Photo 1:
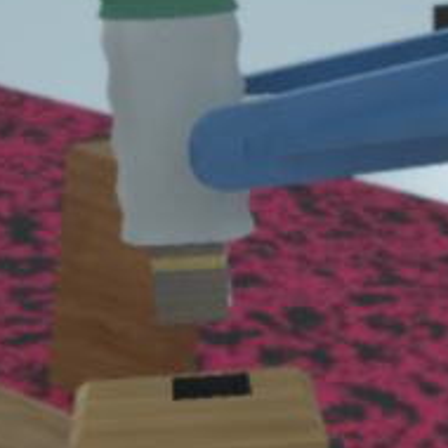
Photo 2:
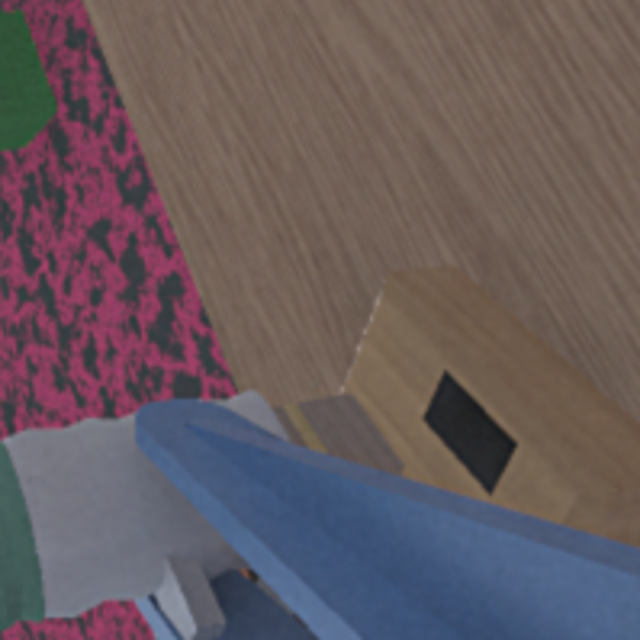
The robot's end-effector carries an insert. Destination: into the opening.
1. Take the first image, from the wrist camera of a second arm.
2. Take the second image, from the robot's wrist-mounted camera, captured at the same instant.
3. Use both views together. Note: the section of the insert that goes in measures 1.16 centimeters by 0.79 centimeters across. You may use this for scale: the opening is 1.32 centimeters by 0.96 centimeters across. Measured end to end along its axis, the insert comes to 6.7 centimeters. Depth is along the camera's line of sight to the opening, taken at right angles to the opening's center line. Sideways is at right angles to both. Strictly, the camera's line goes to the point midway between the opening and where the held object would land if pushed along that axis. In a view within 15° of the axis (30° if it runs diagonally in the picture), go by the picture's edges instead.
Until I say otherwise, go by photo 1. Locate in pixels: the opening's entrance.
(211, 386)
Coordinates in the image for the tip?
(195, 313)
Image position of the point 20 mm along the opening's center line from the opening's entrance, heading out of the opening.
(204, 274)
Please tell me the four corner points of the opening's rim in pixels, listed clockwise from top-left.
(171, 377), (248, 372), (252, 394), (172, 400)
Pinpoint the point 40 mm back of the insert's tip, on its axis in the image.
(173, 68)
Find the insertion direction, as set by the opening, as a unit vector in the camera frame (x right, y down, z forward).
[0.04, 0.94, 0.34]
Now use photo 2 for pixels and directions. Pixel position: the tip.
(369, 448)
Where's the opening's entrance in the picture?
(467, 430)
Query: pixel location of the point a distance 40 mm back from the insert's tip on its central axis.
(85, 509)
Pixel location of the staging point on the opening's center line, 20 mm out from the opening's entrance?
(347, 455)
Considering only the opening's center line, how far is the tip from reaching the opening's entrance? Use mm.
14 mm
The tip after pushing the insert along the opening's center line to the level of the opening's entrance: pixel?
(451, 432)
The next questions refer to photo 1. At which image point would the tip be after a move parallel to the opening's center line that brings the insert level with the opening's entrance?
(200, 392)
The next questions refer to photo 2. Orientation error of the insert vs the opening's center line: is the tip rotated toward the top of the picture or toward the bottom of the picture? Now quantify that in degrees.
0 deg
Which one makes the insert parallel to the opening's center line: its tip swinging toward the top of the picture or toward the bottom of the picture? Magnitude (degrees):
0 deg
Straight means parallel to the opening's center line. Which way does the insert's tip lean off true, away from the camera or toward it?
Toward
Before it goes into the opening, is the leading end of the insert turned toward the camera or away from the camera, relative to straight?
toward
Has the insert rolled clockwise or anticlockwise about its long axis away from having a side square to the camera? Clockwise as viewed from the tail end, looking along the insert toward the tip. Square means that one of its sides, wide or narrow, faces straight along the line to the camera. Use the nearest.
anticlockwise
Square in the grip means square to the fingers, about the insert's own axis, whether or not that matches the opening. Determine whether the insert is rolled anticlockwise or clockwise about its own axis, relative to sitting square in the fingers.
clockwise
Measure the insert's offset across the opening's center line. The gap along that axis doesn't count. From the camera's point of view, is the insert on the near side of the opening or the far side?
The far side.
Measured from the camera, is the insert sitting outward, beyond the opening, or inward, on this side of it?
Outward
